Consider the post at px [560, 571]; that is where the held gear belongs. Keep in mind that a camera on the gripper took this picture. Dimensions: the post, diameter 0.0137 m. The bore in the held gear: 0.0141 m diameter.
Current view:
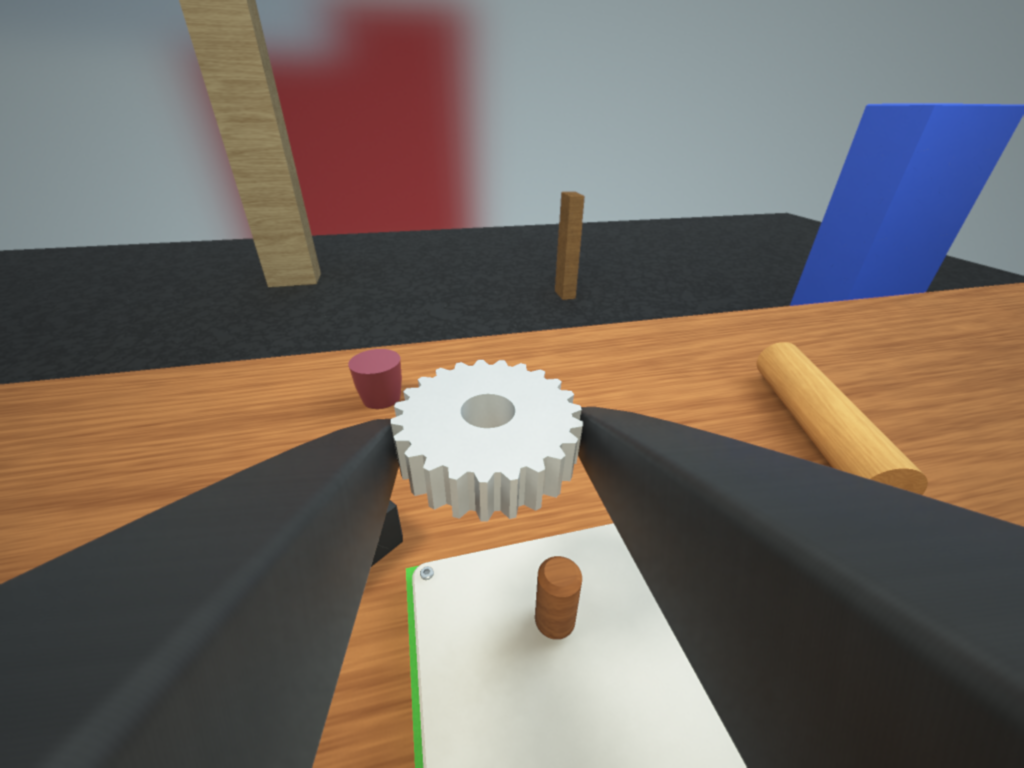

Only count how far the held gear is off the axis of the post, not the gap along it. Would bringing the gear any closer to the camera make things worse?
No
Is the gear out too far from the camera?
Yes
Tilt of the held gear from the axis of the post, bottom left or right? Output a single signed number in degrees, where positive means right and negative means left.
-1.1
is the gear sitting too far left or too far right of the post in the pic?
too far left
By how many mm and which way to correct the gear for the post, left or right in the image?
22 mm right
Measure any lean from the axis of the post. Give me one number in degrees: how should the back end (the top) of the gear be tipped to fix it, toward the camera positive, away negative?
-2.6°
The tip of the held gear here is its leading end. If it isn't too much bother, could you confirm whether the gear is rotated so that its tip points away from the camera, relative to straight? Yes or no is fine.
Yes
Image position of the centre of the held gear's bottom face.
(488, 447)
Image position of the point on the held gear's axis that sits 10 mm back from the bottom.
(488, 419)
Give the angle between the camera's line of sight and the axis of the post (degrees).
34.2°
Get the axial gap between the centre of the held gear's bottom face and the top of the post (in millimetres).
40 mm
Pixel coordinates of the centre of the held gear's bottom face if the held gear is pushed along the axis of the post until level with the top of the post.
(491, 541)
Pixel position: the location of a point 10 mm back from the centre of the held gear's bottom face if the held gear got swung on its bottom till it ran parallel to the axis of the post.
(487, 418)
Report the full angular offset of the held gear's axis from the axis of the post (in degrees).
2.8°
